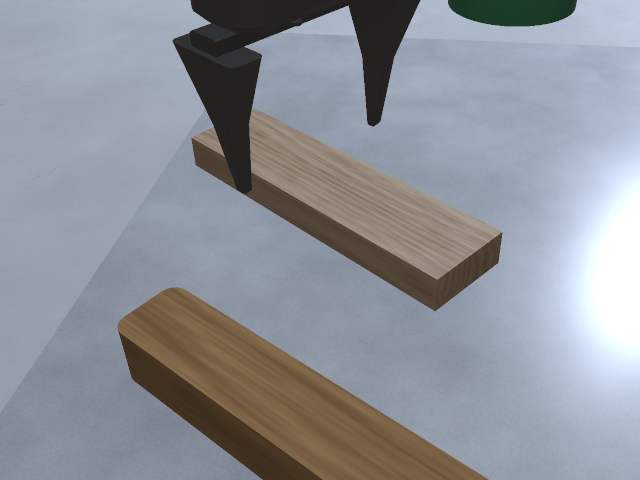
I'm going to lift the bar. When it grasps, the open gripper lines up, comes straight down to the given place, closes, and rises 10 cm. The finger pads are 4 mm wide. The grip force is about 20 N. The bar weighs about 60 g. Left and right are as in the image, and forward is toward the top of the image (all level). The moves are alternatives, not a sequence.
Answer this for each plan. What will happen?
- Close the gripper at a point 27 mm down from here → It's held firmly, and lifts cleanly.
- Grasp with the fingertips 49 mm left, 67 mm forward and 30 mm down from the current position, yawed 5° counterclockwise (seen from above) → It slips out as the fingers close.
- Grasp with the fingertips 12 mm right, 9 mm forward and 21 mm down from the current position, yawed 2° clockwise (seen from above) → It's held firmly, and lifts cleanly.
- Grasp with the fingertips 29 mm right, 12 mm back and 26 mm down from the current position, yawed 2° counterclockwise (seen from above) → It's held firmly, and lifts cleanly.
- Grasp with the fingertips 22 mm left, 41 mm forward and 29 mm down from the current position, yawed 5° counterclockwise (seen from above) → It's held firmly, and lifts cleanly.
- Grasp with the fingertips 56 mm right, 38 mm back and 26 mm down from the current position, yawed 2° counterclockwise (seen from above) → It's held firmly, and lifts cleanly.
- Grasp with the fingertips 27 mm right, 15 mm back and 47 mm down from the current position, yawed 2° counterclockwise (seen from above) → A finger hits the table on the way in.
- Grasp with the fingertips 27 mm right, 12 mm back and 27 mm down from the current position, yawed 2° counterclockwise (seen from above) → It's held firmly, and lifts cleanly.
